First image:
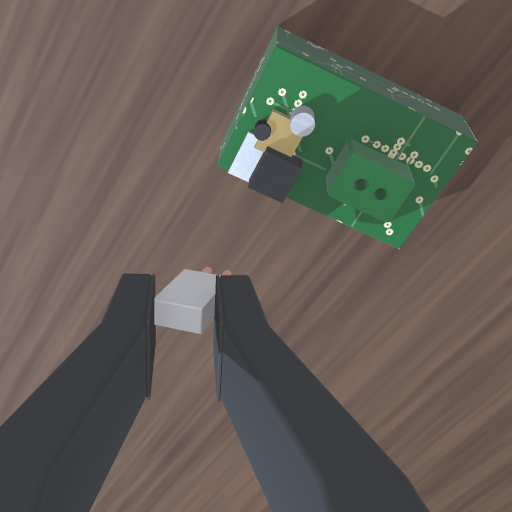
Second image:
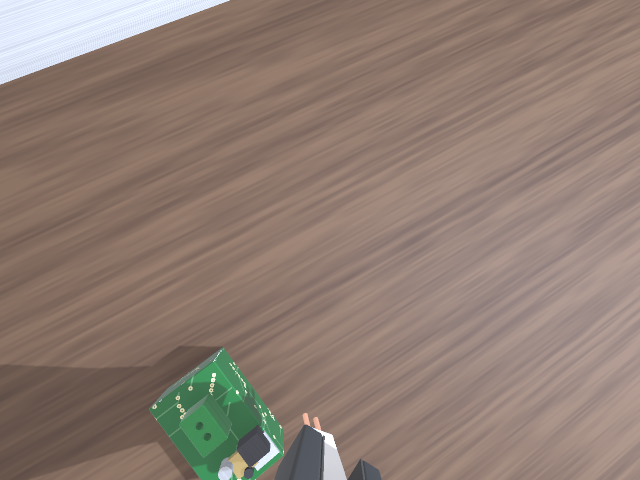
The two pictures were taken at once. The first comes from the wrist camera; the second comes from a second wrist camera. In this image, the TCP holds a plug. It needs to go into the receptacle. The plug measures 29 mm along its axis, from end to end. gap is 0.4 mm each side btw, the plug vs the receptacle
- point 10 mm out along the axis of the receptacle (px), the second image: (194, 450)
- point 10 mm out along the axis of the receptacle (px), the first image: (375, 209)
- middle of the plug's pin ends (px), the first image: (217, 272)
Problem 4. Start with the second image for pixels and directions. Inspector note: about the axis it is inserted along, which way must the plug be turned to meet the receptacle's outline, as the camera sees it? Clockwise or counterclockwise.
clockwise
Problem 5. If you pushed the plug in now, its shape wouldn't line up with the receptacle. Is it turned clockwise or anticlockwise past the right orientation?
It's turned anticlockwise past it.
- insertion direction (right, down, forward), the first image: [0.15, -0.57, 0.81]
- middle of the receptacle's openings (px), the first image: (370, 190)
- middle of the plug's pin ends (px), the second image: (310, 417)
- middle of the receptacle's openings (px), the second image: (203, 431)
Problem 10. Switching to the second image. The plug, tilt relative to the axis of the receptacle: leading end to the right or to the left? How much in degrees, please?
8.6 degrees left
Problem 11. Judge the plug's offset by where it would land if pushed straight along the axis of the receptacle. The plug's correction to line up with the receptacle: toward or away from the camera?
Away
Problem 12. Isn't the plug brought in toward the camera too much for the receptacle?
Yes
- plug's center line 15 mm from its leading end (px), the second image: (319, 453)
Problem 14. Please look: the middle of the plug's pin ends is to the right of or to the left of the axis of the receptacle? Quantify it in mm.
40 mm right
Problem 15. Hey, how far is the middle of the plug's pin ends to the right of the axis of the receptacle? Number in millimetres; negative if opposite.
40
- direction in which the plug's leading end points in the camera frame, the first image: [0.38, -0.40, 0.84]
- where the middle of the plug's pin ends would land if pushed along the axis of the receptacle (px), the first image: (218, 270)
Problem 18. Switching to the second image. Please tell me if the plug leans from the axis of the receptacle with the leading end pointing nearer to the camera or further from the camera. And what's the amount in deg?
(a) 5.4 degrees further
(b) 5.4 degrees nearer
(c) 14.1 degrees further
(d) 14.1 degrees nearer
d
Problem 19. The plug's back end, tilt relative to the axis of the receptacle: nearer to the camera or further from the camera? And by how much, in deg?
14.1 degrees further
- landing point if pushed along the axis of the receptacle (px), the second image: (310, 415)
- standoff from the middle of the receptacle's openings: 1 mm
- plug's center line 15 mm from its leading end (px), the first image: (197, 294)
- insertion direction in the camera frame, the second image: [-0.14, 0.08, 0.99]
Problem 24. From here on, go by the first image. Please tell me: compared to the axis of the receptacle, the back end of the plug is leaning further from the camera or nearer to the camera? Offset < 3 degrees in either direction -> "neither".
nearer
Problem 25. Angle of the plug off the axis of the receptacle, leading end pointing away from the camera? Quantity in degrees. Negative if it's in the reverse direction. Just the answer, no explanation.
10.9
